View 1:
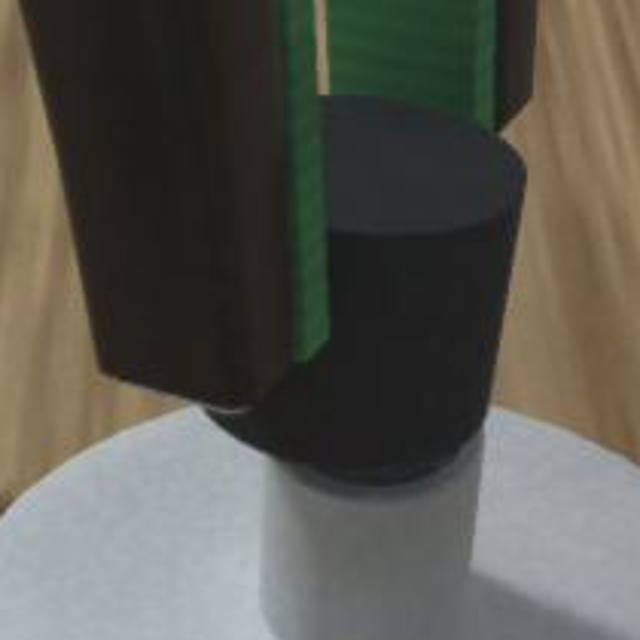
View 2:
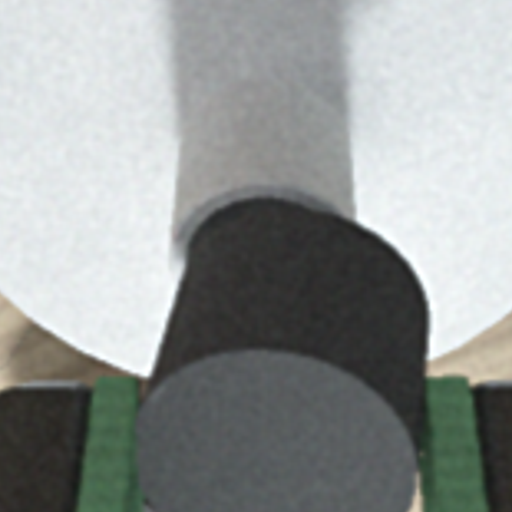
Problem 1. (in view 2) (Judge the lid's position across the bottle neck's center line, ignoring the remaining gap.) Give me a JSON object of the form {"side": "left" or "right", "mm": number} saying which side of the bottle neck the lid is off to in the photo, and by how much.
{"side": "right", "mm": 2}

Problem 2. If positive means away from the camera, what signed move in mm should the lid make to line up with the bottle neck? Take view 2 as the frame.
-1 mm

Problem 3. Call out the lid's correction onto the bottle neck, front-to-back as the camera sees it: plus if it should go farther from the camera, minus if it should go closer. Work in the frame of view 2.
-1 mm

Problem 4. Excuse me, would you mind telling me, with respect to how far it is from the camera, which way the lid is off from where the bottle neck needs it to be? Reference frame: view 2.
Too far from the camera

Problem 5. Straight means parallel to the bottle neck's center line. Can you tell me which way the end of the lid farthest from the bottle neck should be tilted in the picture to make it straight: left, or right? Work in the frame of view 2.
Right
